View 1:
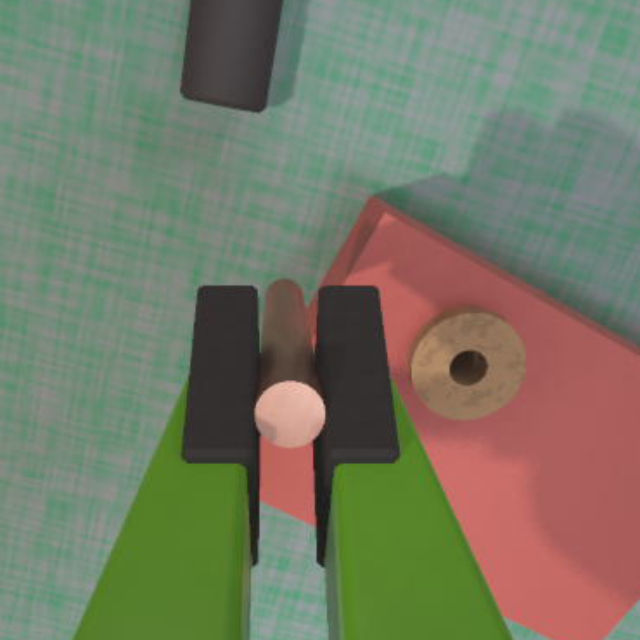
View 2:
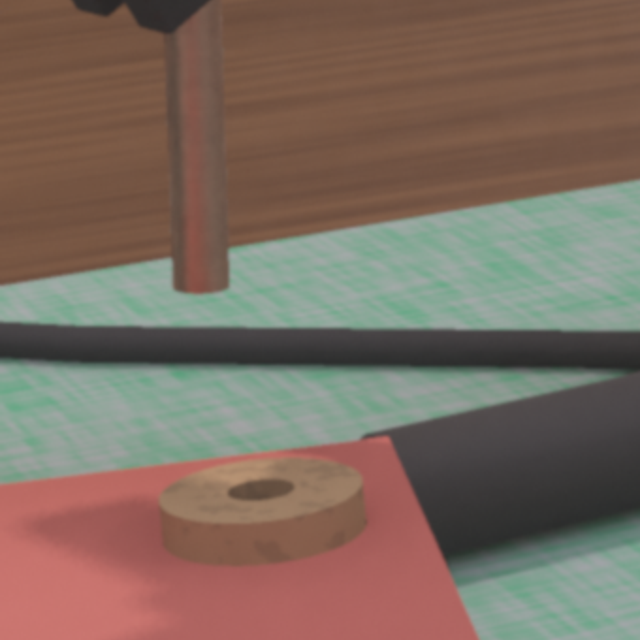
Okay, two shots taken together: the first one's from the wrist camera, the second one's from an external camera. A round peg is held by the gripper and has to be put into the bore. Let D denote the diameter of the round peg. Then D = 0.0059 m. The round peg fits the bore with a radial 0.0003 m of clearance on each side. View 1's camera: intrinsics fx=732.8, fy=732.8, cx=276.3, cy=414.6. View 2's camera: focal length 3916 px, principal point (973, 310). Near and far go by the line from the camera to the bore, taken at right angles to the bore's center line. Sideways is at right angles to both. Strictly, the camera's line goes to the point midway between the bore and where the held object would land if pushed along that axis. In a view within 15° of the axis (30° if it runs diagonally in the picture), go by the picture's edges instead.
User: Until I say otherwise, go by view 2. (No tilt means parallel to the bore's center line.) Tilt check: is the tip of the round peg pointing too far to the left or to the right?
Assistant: left
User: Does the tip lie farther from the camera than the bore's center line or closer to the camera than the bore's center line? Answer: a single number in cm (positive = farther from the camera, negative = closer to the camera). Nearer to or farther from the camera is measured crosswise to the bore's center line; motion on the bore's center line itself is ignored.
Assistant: 3.51
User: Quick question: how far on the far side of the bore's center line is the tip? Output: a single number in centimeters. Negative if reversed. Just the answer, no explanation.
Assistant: 3.51
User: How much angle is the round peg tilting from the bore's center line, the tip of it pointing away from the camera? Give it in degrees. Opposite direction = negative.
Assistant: -1
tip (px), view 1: (284, 298)
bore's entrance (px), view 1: (468, 368)
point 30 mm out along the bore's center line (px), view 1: (515, 441)
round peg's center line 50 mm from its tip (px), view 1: (289, 402)
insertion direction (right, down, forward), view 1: [0.03, -0.39, 0.92]
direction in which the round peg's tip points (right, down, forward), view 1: [0.00, -0.33, 0.94]
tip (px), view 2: (201, 287)
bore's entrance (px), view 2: (261, 489)
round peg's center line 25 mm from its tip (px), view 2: (193, 54)
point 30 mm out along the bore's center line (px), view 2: (231, 193)
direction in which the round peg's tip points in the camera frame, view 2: [-0.02, 0.97, 0.26]
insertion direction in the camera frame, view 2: [0.04, 0.96, 0.28]
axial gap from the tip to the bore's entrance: 1.16 cm
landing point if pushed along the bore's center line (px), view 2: (212, 391)
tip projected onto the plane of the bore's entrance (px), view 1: (285, 281)
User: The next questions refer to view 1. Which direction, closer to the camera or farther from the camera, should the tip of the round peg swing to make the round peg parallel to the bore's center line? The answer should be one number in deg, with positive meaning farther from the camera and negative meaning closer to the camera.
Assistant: -3
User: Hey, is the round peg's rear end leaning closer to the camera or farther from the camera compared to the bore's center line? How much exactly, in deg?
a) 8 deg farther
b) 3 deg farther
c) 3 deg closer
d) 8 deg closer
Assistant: c
